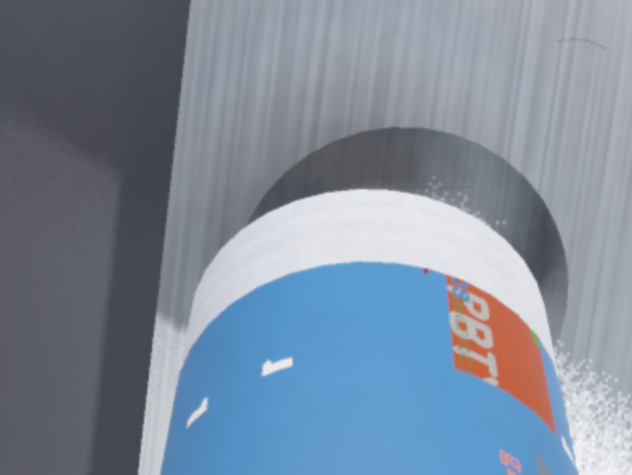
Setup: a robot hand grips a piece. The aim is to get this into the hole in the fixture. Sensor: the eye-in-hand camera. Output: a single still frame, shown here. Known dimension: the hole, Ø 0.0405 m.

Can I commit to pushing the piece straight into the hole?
No. Tilt the piece's rear end 4.0° right and 14.8° toward the camera, pivoting on its leading end. Move the piece 4.2 mm right and 2.5 mm away from the camera. Then push it straight in.
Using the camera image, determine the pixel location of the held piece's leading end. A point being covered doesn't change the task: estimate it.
[367, 322]
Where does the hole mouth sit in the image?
[400, 290]
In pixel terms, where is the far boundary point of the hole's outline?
[419, 446]
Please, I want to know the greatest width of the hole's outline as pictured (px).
337
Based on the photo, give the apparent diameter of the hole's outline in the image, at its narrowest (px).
318
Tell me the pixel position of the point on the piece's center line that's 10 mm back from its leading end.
[368, 395]
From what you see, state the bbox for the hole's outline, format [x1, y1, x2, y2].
[232, 127, 568, 447]
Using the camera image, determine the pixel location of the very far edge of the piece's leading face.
[385, 438]
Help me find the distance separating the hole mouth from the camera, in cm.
14.7 cm
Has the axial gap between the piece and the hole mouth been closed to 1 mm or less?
No
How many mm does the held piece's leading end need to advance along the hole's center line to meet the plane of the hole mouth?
11.1 mm
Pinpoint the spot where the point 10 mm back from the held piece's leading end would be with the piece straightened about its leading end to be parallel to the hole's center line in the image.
[372, 373]
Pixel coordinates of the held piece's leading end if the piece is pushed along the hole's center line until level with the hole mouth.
[363, 275]
